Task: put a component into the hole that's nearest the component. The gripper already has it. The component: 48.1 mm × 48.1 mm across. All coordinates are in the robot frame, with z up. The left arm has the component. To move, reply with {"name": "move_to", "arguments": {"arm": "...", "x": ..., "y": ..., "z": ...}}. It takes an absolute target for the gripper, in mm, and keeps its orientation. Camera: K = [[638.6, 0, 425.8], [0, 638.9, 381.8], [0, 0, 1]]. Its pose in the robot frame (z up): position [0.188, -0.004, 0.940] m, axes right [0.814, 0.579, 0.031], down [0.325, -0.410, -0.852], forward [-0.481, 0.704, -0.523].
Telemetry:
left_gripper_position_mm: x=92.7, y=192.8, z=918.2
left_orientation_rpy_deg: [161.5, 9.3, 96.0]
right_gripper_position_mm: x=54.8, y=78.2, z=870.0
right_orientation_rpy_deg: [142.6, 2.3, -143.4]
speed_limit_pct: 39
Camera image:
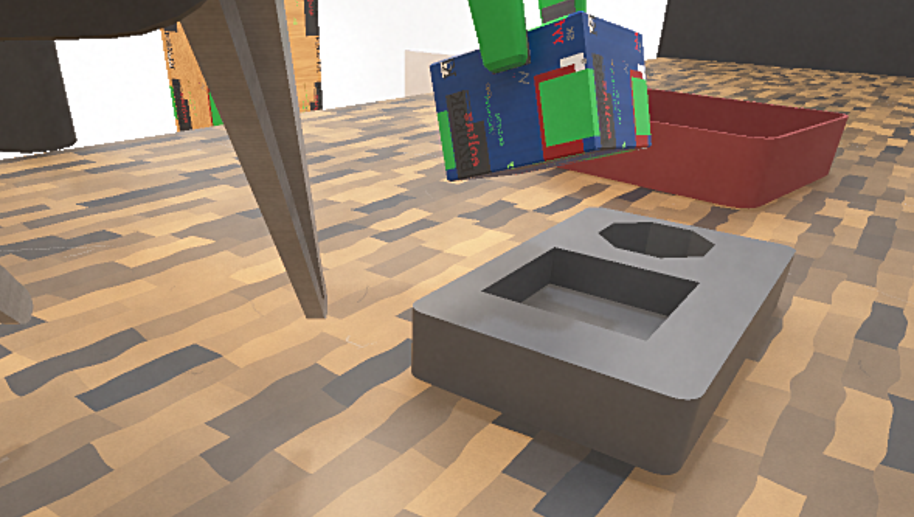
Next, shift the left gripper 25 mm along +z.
{"name": "move_to", "arguments": {"arm": "left", "x": 92.7, "y": 192.8, "z": 943.2}}
